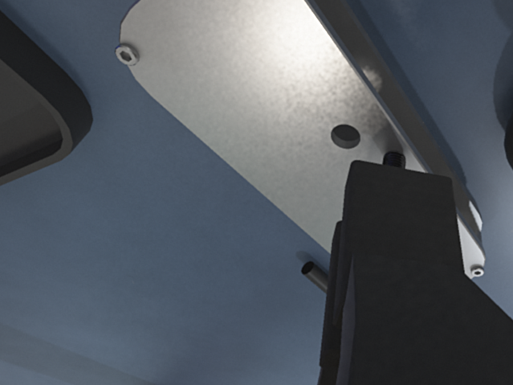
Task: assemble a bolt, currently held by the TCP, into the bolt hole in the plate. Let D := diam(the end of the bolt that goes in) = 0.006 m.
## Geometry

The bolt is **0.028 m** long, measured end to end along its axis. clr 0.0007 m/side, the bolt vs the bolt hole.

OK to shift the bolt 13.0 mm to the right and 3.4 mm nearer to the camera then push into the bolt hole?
Not yet. That move goes the wrong way. Move the bolt 13.0 mm to the left and 3.4 mm nearer to the camera. Then slide it straight in.
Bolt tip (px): [394, 159]
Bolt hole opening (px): [345, 136]
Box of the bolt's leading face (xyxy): [383, 150, 405, 167]
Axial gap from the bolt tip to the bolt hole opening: 1.3 mm
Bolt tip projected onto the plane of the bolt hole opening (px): [394, 155]
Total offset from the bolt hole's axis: 13.4 mm
